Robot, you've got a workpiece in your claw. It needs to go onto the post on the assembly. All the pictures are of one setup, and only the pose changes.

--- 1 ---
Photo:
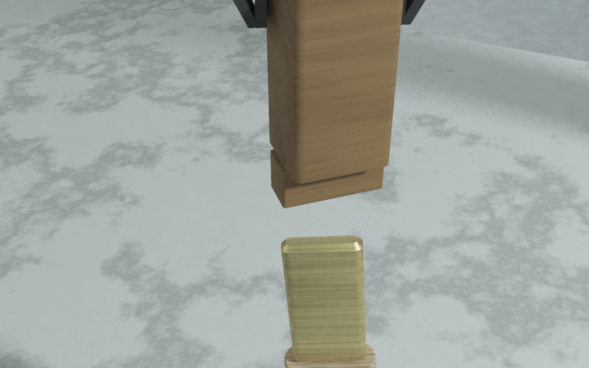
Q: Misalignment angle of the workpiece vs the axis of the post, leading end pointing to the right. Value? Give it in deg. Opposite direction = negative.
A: -4
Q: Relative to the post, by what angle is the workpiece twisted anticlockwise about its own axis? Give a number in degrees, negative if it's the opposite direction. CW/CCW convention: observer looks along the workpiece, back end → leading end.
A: 21
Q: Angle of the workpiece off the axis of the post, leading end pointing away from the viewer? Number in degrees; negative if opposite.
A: 0
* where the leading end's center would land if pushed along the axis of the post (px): (330, 239)
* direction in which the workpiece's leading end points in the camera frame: [0.00, 0.82, 0.58]

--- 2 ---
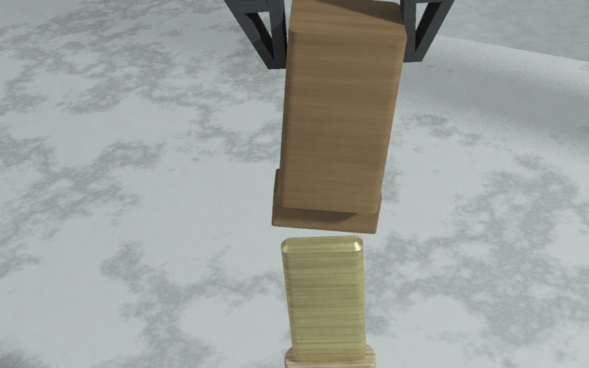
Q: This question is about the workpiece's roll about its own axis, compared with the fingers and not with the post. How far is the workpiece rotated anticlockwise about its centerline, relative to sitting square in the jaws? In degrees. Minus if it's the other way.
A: 0
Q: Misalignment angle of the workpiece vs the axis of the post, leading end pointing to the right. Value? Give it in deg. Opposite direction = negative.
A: -8
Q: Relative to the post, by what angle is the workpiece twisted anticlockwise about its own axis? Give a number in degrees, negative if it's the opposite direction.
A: 0
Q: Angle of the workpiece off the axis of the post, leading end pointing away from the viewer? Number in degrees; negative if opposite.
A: 1
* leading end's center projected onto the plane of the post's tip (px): (325, 244)
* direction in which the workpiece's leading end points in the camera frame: [-0.07, 0.81, 0.58]
